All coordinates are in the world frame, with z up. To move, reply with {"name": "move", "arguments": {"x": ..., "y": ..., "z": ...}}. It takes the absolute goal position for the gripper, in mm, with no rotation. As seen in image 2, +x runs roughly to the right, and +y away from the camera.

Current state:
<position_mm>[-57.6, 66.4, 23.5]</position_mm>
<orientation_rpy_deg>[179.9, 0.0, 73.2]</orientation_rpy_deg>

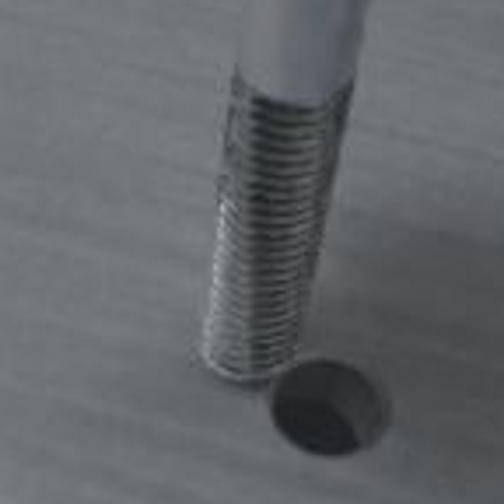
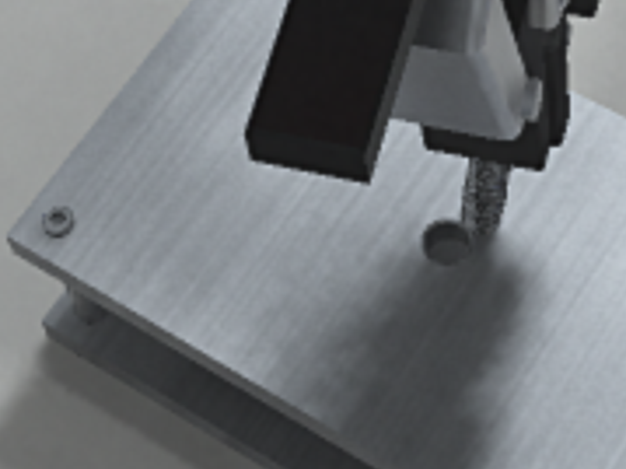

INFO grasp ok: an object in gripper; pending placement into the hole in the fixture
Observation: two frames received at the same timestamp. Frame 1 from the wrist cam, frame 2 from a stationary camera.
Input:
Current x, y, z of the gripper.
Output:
[-57.6, 66.4, 23.5]
